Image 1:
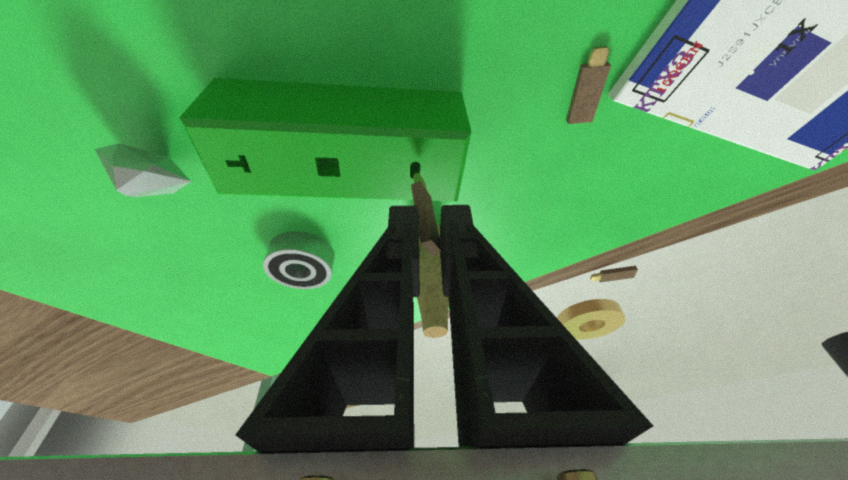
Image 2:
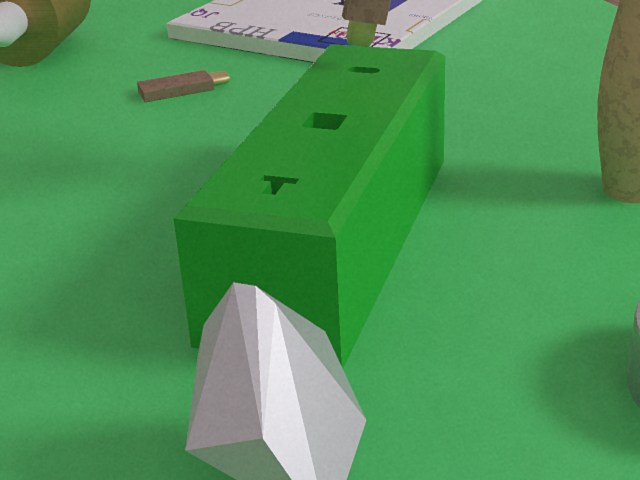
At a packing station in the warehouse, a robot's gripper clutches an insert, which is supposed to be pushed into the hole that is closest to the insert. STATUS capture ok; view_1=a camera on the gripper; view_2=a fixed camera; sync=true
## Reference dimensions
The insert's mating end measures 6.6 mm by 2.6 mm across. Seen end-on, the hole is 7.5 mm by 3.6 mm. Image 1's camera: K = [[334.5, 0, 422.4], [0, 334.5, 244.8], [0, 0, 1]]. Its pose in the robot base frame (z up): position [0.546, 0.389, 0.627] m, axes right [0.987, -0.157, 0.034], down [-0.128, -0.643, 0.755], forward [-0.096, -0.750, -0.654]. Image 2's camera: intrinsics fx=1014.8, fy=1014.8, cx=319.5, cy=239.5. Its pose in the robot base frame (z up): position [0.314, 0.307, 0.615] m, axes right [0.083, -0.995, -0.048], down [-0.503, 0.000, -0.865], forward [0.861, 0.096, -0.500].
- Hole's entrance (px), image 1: (415, 170)
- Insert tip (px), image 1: (418, 177)
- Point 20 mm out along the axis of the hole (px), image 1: (416, 210)
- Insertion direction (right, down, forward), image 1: [-0.03, -0.76, 0.65]
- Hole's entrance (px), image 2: (363, 69)
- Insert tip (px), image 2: (358, 44)
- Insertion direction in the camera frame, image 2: [0.05, 0.86, 0.50]
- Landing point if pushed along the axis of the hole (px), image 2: (359, 67)
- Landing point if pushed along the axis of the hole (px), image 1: (418, 167)

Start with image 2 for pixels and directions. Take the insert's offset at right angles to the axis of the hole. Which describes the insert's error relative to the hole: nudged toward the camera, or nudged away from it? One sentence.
It's nudged away from the camera.

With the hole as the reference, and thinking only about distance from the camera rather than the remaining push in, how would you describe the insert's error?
Further from the camera than the target

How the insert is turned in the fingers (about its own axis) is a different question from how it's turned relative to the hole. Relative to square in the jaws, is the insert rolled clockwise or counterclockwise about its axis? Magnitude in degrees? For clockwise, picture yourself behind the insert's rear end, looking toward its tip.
22° counterclockwise

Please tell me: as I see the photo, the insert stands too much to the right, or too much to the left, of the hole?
Too much to the left

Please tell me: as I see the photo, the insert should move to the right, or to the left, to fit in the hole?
To the right

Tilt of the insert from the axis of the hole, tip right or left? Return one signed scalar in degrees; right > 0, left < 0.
-13

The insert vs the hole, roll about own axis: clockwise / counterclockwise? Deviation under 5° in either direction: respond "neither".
Counterclockwise

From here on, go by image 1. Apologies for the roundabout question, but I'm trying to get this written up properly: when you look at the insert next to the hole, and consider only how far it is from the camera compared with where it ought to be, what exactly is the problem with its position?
It's too close to the camera
